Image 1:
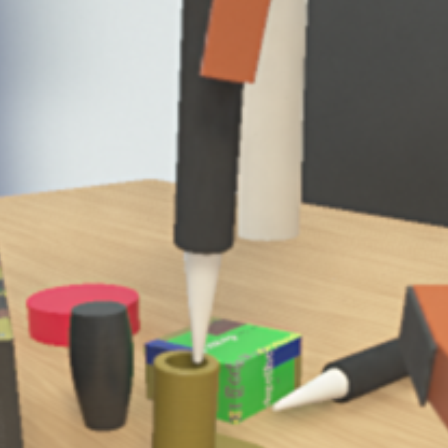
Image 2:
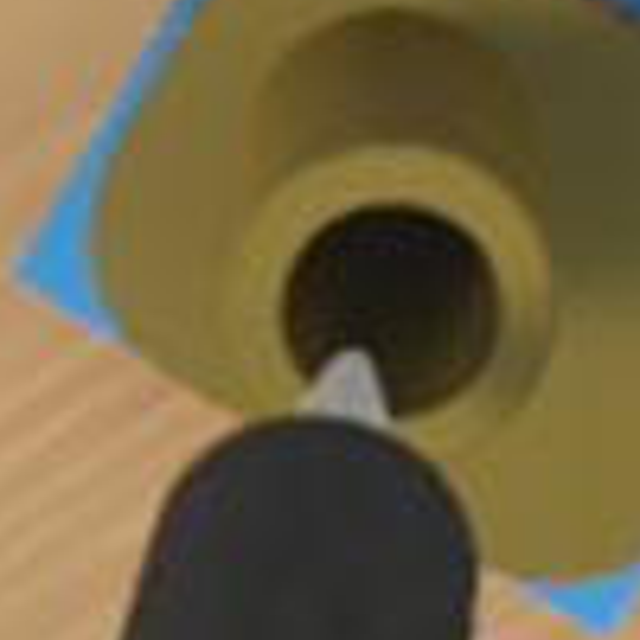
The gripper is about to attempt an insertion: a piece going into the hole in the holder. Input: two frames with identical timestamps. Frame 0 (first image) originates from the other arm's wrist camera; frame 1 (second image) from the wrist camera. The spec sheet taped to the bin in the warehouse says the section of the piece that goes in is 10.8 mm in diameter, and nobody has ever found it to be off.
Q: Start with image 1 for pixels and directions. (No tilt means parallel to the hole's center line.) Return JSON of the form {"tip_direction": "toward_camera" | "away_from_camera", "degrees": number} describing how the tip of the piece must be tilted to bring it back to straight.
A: {"tip_direction": "toward_camera", "degrees": 3}

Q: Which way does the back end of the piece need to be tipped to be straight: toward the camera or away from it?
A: The back end needs to be tipped away from the camera.

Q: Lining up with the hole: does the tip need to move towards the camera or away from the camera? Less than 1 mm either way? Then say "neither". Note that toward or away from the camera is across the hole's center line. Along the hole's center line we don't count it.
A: Away

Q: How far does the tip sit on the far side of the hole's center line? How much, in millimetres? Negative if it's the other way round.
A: -1.9

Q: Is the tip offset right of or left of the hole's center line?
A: Right

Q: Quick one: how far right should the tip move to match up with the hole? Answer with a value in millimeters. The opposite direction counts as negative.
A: -3.0
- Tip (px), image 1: (197, 360)
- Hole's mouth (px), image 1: (186, 361)
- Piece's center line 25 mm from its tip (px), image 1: (201, 276)
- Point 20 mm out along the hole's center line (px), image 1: (189, 293)
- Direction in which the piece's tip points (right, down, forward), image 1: [-0.03, 0.91, 0.40]
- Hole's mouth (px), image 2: (390, 312)
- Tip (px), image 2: (352, 369)
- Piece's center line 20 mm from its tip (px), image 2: (330, 482)
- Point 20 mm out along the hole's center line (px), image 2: (391, 421)
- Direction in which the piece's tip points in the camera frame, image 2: [0.10, -0.46, 0.88]
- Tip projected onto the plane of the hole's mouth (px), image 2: (352, 364)
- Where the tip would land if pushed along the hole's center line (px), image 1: (197, 364)
